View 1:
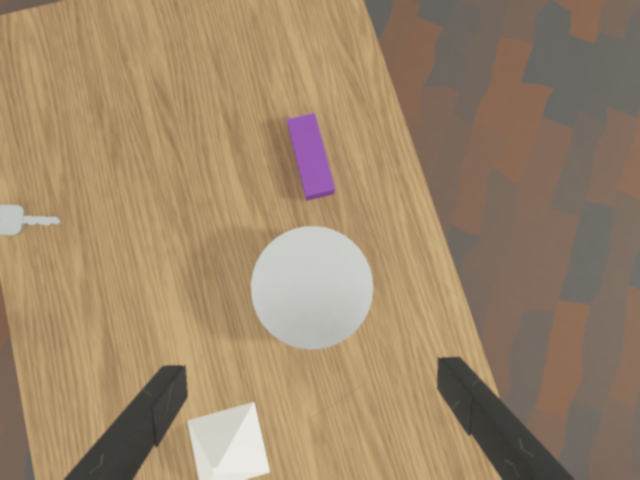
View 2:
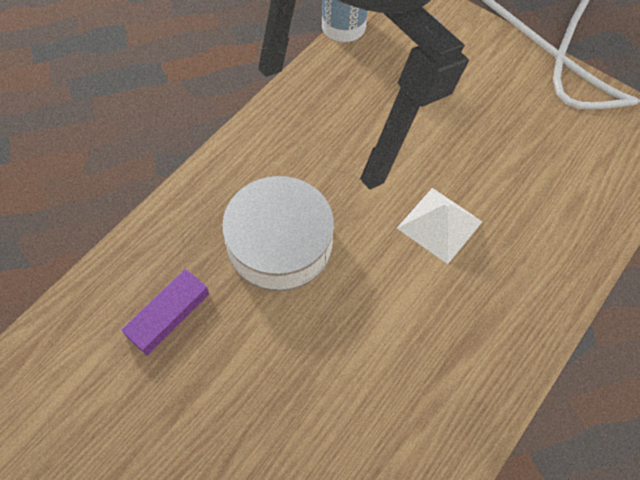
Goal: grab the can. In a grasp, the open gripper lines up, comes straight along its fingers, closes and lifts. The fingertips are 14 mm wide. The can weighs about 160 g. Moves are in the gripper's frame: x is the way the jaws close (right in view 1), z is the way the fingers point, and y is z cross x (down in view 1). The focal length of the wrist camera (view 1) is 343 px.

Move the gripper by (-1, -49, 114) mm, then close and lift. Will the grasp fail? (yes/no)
yes

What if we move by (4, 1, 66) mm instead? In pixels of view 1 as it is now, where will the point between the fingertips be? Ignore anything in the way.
(319, 320)

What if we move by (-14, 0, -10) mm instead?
(276, 392)

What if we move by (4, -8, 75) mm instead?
(318, 301)

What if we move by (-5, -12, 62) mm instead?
(303, 302)

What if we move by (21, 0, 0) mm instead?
(364, 375)

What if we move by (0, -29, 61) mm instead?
(311, 272)

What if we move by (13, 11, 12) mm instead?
(341, 385)
